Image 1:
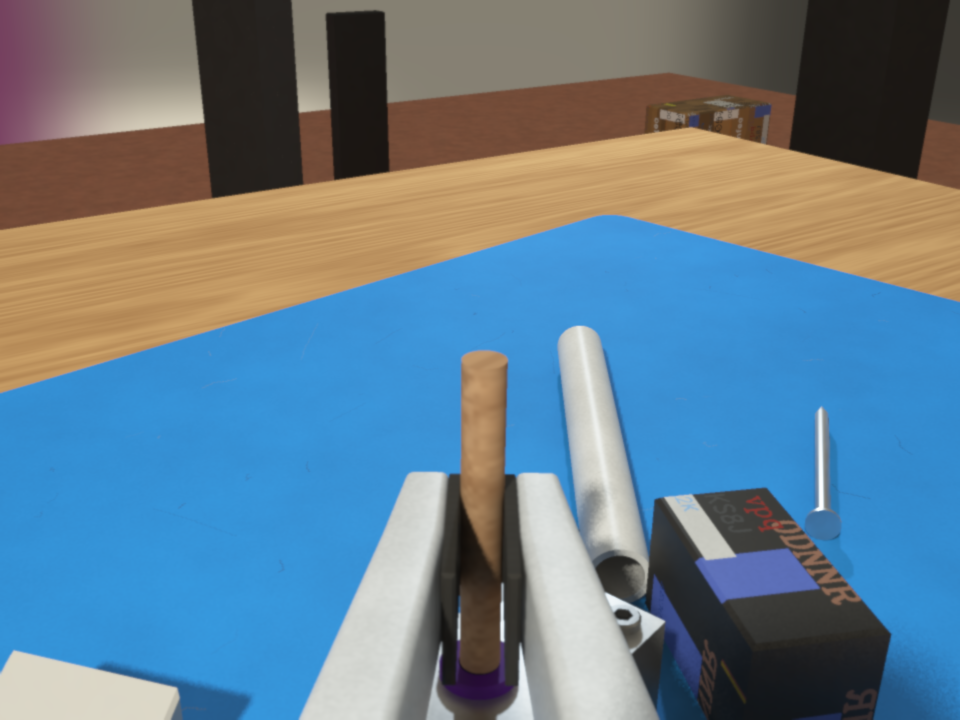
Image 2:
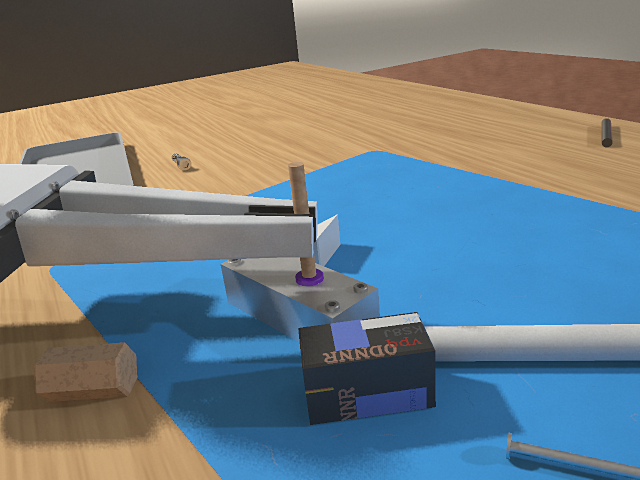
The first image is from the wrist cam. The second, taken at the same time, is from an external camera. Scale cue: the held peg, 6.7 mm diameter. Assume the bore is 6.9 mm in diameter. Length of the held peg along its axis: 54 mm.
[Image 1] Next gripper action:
It's lined up and straight, so slide it straight in.
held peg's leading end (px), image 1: (479,659)
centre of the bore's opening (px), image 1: (479,660)
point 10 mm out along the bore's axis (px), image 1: (479,611)
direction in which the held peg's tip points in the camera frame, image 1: [-0.01, 0.91, 0.41]
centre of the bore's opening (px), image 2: (309,274)
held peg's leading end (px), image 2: (309,274)
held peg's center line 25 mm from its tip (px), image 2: (303,226)
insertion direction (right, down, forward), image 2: [0.10, 0.89, 0.44]
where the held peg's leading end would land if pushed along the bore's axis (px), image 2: (309,274)
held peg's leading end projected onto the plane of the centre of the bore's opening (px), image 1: (479,660)
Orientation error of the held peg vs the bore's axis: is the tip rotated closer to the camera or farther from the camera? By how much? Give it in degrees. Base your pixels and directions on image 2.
0°
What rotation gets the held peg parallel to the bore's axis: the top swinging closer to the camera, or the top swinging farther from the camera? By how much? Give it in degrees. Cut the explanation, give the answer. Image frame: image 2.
0°
